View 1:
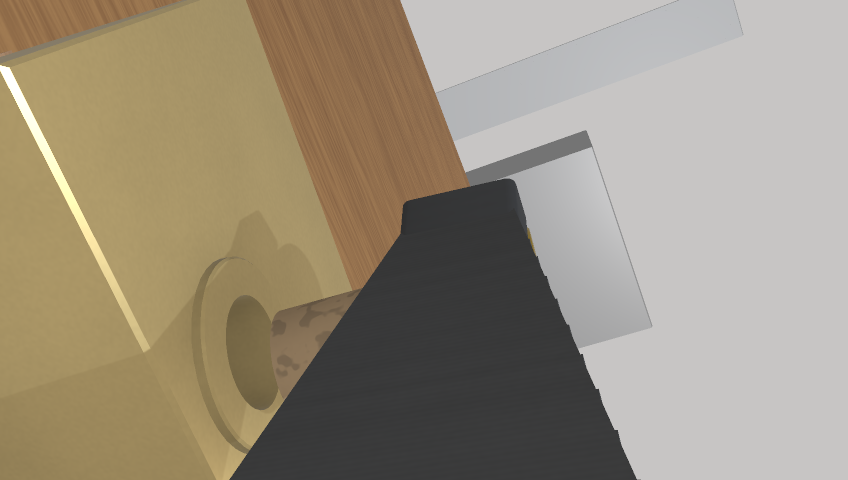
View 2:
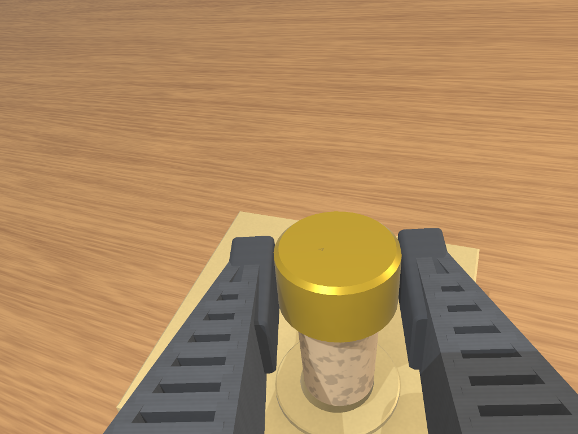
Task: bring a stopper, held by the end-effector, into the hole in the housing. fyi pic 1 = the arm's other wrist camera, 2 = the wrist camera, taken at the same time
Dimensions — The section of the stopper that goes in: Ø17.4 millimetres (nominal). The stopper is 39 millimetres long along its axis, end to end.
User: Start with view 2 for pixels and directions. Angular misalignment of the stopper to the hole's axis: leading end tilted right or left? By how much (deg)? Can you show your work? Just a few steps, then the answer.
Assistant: Leading end at (338, 375)
30 mm back along its center line: (337, 281)
If it were straight, that would be at (335, 287)
The difference has a component of 2.6 px right
At about 5.03 px/mm, that's 2.6 / 5.03 = 0.5 mm
Its back end leans asin(0.5 / 30) = 1° that way, so its leading end points left
Final answer: Left, 1 degree

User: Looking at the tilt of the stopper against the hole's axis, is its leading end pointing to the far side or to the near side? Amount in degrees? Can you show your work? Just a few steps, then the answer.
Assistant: If it were straight, the stopper would be seen about 34° from end-on
It's seen about 37° from end-on
Its back end leans 37 - 34 = 3° to the far side, so its leading end points to the near side
Final answer: Near side, 3 degrees

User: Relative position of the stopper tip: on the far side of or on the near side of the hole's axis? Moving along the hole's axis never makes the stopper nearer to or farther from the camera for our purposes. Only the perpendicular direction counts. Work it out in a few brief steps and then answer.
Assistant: View 2: leading end at (338, 375), hole at (336, 379)
View 1: leading end at (292, 362), hole at (254, 351)
Let g be the gap along the axis, d the offset away from view 2's camera, and s the offset to the right in view 2
s ≈ 0.5 mm
In view 2 it looks 0.8 mm out along the axis: 0.56 g + 0.83 d = 0.8
In view 1 it looks 5.1 mm out along the axis: 0.9 g + 0.3 d + 0.31 s = 5.1
Solving: g = 6.7 mm, d = -3.5 mm
Final answer: Near side

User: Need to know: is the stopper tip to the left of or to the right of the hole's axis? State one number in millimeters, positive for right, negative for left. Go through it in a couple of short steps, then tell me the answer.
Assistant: Leading end at (338, 375), hole at (336, 379)
Gap along the axis ≈ 6.7 mm
Pushed straight in, it lands at (339, 391)
Its miss has a component of 1.9 px right
Scale that way ≈ 4.12 px/mm
Offset = 1.9 / 4.12 = 0.5 mm
Final answer: 0.5
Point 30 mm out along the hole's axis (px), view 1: (440, 313)
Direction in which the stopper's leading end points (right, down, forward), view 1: [-0.96, 0.24, 0.14]
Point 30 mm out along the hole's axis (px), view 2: (333, 296)
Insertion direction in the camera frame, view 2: [0.08, 0.77, 0.64]
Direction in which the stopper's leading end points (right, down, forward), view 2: [0.06, 0.80, 0.60]
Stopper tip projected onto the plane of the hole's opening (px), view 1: (252, 371)

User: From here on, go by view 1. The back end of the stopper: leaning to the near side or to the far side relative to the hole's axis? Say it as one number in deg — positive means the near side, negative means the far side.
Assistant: -3

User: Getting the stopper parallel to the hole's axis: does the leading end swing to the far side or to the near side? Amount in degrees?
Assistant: Far side, 3 degrees
